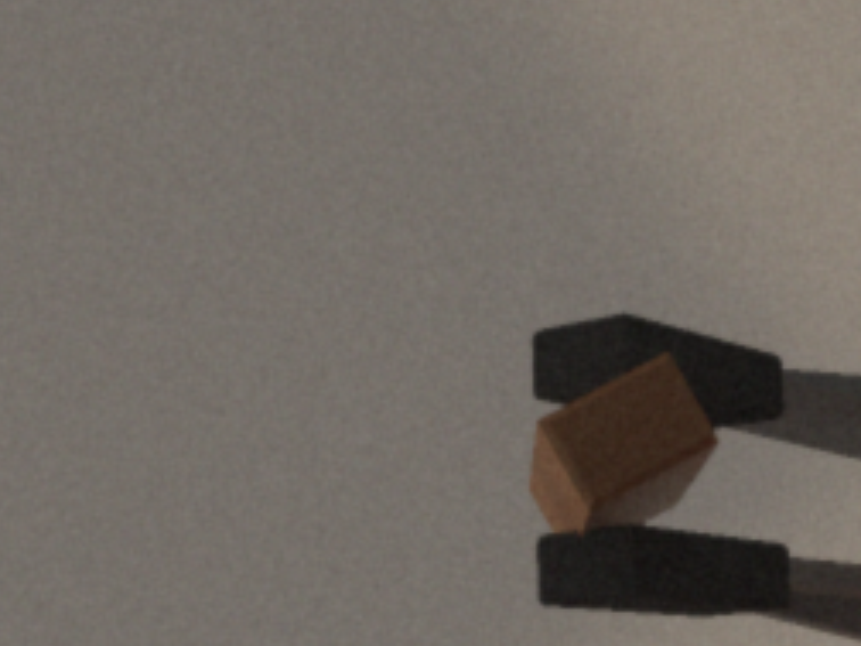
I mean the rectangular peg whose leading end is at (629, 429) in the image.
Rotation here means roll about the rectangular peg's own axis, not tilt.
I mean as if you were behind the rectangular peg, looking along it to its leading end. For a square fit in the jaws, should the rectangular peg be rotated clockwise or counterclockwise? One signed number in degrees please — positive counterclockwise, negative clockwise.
28
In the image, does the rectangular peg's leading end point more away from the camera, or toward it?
toward
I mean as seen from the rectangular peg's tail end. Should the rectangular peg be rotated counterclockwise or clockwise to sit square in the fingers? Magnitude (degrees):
counterclockwise, 28°
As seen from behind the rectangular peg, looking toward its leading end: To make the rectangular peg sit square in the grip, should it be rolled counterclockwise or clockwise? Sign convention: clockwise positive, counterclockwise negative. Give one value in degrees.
-28
